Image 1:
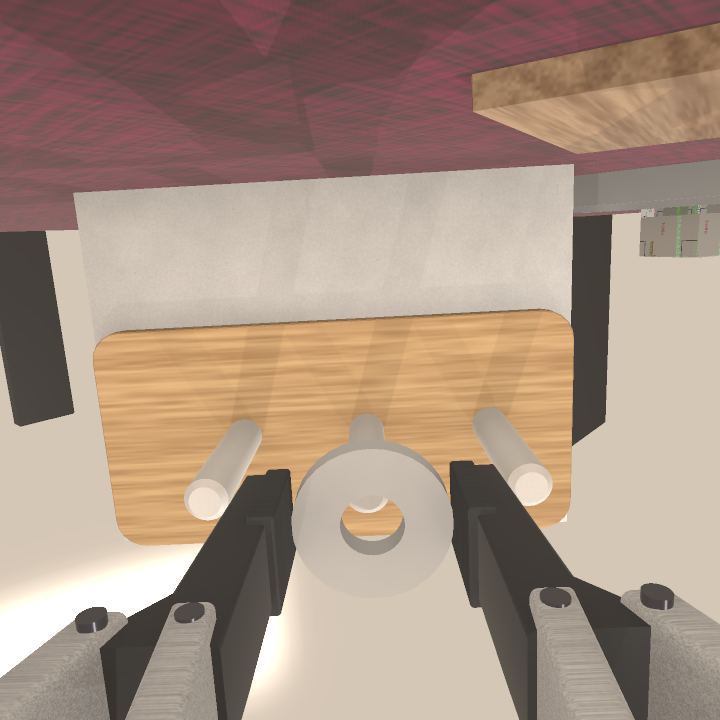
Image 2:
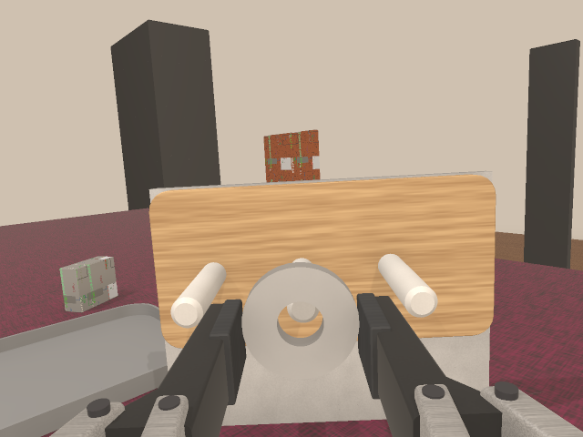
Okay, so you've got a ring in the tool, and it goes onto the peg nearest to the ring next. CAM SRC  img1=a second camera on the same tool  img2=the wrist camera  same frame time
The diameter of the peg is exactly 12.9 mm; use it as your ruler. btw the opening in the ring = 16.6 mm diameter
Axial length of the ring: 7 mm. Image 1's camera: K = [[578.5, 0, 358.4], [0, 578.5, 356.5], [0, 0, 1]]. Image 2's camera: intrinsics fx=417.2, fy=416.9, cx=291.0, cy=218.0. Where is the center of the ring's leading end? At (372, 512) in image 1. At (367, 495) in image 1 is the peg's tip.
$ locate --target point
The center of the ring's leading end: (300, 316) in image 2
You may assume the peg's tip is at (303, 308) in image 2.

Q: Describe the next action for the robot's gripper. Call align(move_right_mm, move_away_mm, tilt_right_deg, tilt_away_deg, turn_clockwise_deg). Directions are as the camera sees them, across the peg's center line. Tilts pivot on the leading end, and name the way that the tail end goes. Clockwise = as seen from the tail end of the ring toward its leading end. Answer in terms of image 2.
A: align(1.3, 0.7, 0, 0, 0)
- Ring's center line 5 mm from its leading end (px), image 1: (372, 521)
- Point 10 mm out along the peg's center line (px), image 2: (303, 318)
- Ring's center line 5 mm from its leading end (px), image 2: (300, 321)
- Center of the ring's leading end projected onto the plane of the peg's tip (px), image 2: (300, 307)
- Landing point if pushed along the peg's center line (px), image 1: (371, 497)
